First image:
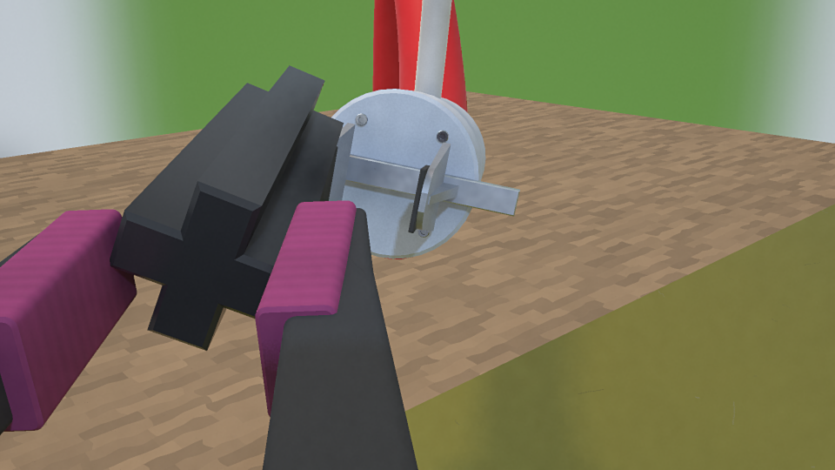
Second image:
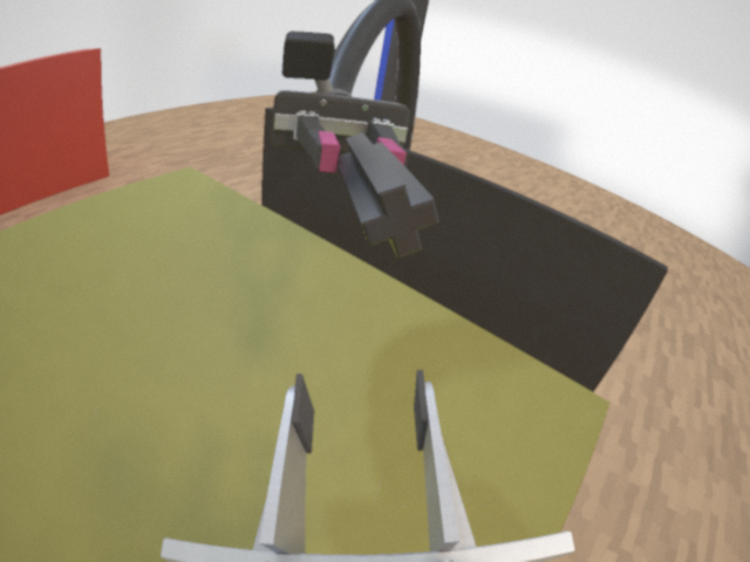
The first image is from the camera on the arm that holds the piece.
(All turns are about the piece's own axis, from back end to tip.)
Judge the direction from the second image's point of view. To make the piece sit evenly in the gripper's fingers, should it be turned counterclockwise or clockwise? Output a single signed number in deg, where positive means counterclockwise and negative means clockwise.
-25
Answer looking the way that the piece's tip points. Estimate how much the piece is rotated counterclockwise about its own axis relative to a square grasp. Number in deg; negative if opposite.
-25
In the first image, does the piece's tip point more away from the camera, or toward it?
Away
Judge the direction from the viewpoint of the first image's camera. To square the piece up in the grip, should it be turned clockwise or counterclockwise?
Counterclockwise
